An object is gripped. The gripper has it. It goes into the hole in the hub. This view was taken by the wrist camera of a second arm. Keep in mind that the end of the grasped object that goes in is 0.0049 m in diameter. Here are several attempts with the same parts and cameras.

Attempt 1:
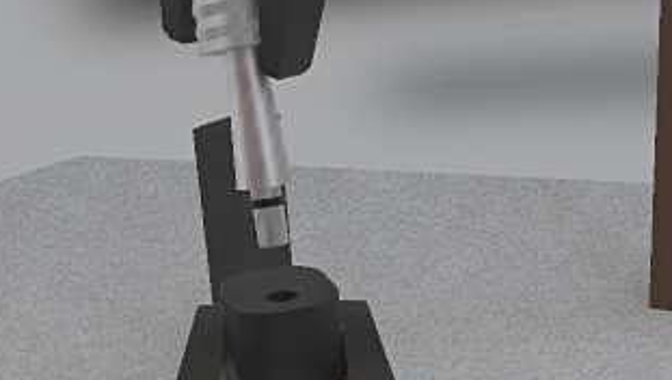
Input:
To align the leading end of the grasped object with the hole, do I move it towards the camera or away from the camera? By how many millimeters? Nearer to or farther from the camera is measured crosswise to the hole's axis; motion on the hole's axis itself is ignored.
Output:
1.0 mm towards

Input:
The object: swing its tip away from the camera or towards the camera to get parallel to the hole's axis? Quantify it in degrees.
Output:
9° away

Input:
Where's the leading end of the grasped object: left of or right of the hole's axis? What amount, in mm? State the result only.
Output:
0.5 mm left

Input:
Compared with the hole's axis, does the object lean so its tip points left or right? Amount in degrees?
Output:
3° right

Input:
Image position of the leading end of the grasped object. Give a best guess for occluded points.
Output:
[274, 244]

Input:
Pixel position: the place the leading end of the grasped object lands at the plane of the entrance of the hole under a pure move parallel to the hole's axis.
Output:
[279, 294]

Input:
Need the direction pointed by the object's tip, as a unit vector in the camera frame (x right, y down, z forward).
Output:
[0.16, 0.98, 0.14]

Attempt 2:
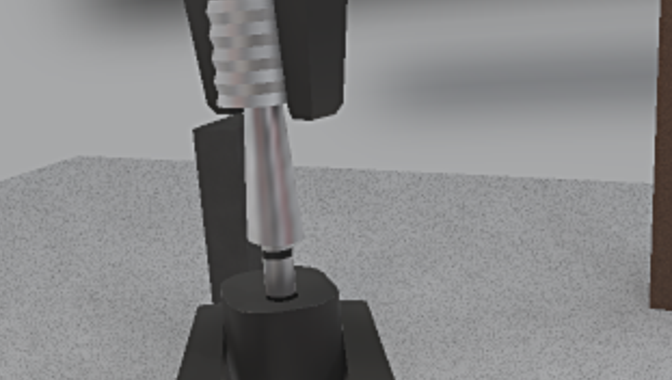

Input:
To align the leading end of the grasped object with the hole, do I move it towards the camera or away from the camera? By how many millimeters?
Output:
0.1 mm towards

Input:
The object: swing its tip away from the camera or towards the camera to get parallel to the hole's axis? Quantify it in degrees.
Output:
0°

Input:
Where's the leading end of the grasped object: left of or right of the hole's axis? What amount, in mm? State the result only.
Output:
0.1 mm left

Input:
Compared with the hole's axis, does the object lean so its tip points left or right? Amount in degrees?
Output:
0°

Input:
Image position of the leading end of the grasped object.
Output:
[281, 292]

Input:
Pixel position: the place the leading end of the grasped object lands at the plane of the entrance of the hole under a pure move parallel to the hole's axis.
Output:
[281, 296]

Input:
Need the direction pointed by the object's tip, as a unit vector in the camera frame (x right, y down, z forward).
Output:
[0.10, 0.95, 0.30]

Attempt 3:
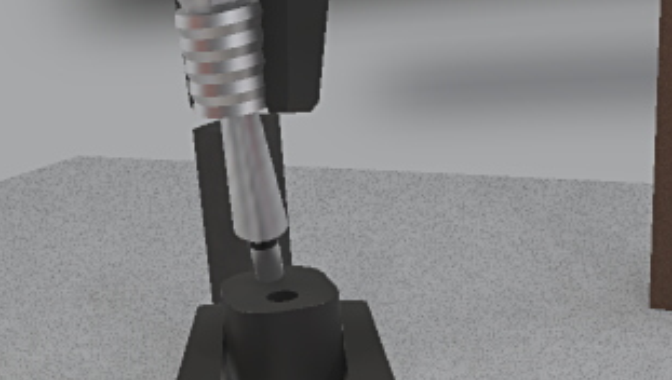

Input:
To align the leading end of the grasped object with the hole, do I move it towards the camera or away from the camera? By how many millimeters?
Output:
9.3 mm towards

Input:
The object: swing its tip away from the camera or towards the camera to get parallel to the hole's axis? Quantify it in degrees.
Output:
9° towards

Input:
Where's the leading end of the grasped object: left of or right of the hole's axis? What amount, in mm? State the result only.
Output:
1.7 mm left

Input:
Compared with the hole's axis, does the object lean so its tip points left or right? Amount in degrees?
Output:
5° right

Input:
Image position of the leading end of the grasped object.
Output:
[270, 275]

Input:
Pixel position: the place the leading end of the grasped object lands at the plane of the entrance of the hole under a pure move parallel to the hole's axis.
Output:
[270, 279]

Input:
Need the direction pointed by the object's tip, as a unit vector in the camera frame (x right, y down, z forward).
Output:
[0.17, 0.88, 0.44]

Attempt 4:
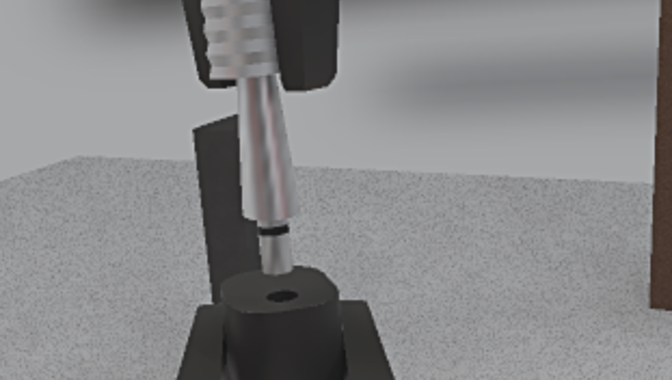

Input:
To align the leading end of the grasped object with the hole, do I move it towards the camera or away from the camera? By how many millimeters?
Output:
1.7 mm away

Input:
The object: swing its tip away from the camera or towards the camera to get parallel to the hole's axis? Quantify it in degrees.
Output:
2° away

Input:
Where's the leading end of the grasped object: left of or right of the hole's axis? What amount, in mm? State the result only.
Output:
0.3 mm left

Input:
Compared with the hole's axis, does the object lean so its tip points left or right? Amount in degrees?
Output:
1° right

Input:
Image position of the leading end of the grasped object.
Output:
[278, 270]

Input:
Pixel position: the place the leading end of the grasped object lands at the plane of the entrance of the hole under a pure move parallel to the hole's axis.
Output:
[281, 299]

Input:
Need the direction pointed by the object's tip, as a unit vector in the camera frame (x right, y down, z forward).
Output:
[0.11, 0.96, 0.27]

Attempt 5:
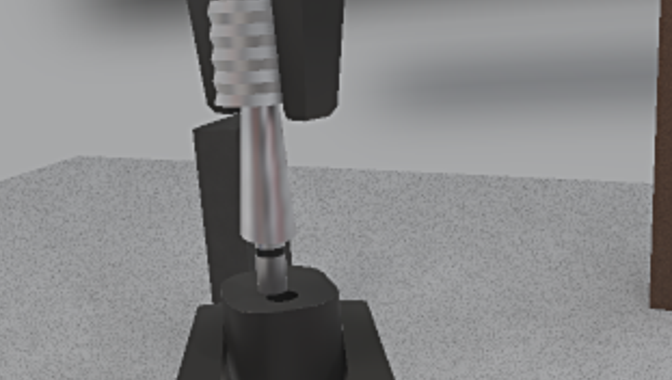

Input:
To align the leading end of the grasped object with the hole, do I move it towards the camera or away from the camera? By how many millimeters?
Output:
2.8 mm towards

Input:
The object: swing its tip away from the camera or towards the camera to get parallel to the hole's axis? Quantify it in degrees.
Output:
1° away

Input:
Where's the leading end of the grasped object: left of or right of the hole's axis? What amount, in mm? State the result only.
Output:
1.5 mm left

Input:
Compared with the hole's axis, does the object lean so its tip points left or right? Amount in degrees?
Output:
2° left

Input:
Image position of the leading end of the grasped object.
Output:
[272, 290]

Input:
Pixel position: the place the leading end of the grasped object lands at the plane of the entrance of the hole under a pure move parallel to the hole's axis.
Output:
[273, 291]

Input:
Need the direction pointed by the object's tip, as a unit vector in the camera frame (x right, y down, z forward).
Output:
[0.07, 0.96, 0.28]

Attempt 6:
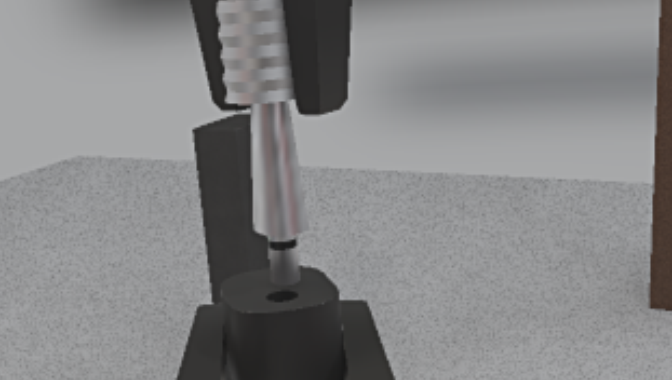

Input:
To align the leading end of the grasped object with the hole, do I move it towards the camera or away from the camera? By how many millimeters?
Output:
6.9 mm towards

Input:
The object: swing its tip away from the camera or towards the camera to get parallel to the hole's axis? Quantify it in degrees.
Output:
0°

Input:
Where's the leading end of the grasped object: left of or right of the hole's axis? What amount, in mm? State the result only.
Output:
0.9 mm right

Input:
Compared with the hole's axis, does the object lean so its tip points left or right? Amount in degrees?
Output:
0°

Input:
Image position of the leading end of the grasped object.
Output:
[286, 281]

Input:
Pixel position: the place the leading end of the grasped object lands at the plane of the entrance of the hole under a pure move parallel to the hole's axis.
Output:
[286, 282]

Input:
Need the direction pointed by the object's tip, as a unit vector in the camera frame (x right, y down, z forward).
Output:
[0.10, 0.95, 0.30]

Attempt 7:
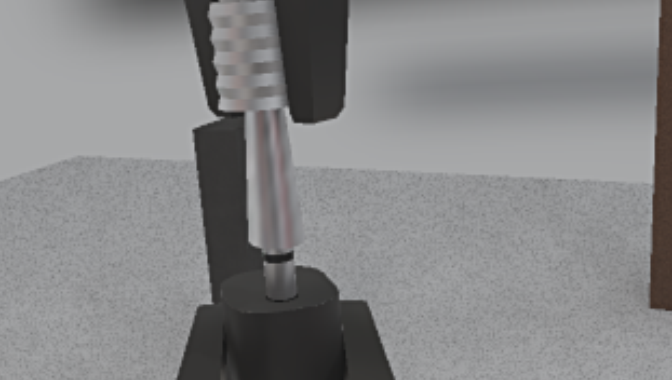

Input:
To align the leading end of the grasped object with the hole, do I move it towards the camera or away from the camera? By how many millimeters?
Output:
0.0 mm

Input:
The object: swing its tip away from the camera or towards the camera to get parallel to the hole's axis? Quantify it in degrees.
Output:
0°

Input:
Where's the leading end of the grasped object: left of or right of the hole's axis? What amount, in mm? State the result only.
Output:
0.0 mm

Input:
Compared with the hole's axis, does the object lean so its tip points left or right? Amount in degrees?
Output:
0°

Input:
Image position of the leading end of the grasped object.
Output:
[282, 295]

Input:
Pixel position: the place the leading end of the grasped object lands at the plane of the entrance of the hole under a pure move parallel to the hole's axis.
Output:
[282, 296]

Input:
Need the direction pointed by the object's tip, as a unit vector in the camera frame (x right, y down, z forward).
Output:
[0.10, 0.95, 0.30]

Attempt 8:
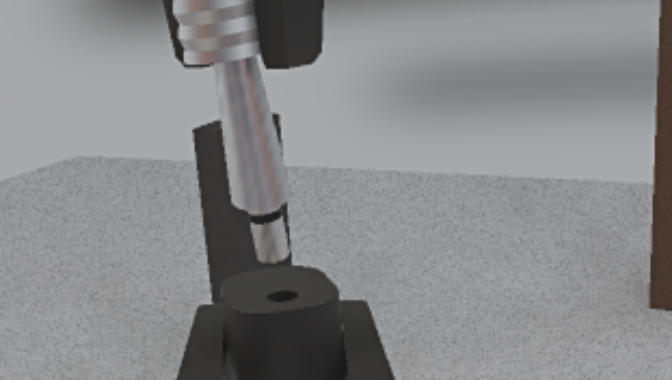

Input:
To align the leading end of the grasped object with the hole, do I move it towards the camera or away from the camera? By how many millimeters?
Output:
8.6 mm away

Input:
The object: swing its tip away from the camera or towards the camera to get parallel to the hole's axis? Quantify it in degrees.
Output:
5° towards

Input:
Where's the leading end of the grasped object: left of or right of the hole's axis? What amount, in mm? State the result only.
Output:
0.8 mm left

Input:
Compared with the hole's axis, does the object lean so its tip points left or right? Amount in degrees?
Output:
5° right

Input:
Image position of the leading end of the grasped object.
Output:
[273, 256]

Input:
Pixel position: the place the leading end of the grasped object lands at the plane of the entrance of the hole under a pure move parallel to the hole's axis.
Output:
[279, 315]

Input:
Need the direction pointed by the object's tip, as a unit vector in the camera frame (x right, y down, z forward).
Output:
[0.19, 0.91, 0.37]
